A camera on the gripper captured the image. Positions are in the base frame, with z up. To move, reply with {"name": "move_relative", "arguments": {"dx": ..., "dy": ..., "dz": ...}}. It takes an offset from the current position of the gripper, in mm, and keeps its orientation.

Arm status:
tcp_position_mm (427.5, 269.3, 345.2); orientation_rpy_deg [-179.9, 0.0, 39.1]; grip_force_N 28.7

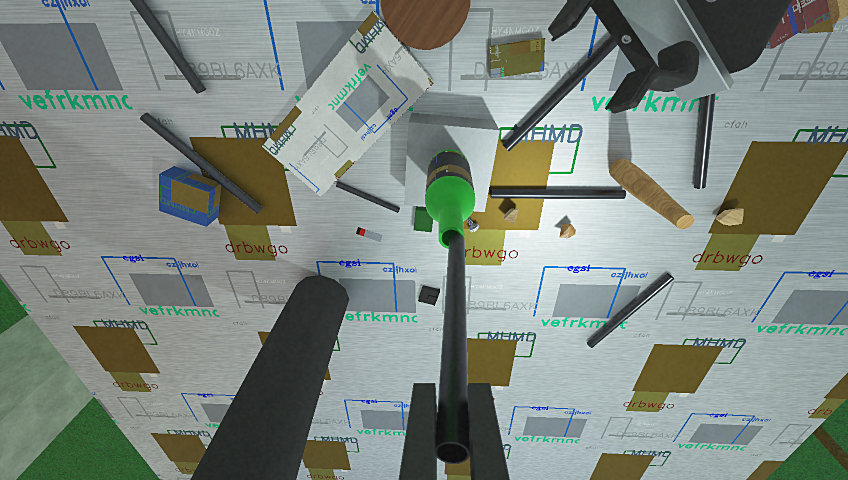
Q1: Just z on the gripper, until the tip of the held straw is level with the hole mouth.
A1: {"name": "move_relative", "arguments": {"dx": 0.0, "dy": 0.0, "dz": -0.7}}

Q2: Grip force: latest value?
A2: 28.7 N

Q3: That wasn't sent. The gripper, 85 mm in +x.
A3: {"name": "move_relative", "arguments": {"dx": 85.0, "dy": 0.0, "dz": 0.0}}
